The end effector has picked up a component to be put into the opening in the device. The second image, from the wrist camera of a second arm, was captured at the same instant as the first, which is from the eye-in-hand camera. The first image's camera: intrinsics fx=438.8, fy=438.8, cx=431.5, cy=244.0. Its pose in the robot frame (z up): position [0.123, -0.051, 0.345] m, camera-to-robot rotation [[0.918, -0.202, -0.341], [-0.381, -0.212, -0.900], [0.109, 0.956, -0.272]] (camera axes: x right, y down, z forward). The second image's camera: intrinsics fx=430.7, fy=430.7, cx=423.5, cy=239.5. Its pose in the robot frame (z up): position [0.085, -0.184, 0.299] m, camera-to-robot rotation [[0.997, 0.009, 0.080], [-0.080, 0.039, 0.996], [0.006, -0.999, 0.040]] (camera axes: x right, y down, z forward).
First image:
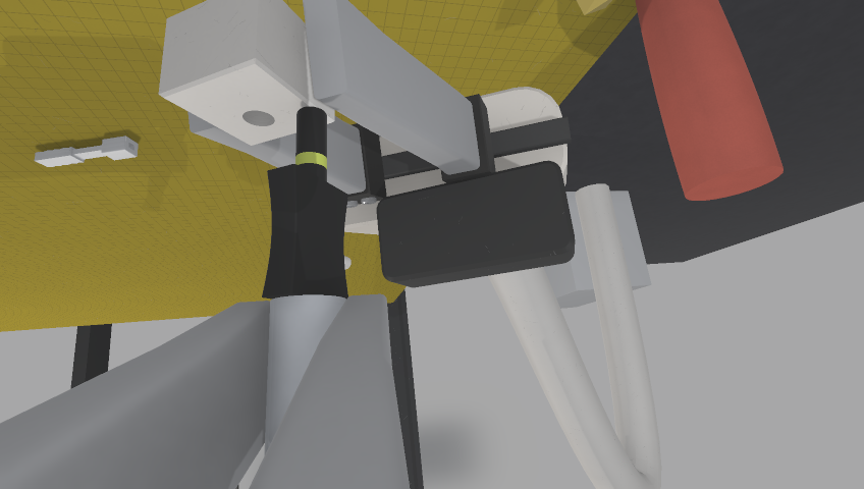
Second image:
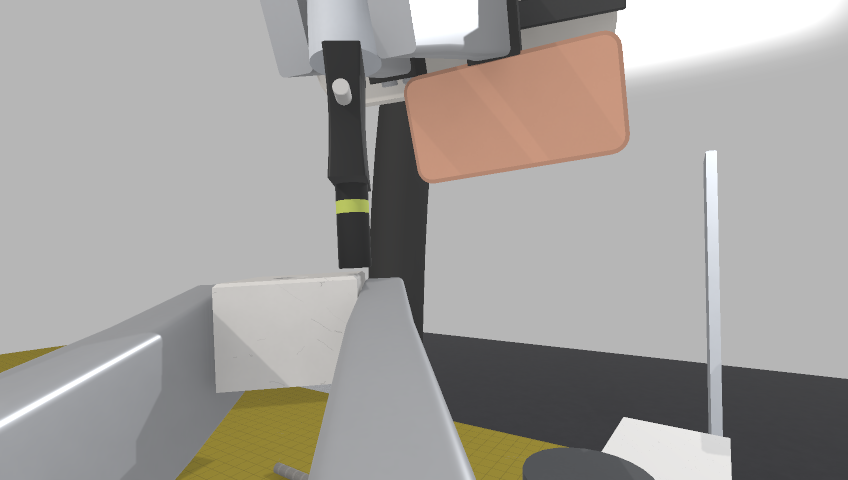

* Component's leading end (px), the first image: (312, 114)
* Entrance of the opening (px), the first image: (258, 118)
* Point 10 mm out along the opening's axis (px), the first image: (256, 167)
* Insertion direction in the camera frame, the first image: [-0.05, -0.97, 0.25]
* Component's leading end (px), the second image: (355, 267)
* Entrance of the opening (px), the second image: (291, 277)
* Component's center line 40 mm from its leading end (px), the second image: (344, 33)
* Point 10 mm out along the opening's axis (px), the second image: (288, 218)
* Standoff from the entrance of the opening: 1 mm
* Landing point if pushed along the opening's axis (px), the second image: (355, 274)
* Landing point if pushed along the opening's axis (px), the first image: (312, 109)

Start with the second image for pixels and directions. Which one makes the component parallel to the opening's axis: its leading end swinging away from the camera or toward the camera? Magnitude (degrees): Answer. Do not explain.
0°

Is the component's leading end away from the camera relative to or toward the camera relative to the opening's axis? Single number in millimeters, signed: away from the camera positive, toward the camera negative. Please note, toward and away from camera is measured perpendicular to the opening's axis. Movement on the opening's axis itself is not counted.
-3

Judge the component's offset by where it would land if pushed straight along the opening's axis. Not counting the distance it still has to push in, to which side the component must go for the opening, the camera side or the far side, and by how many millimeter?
To the far side, 3 mm.
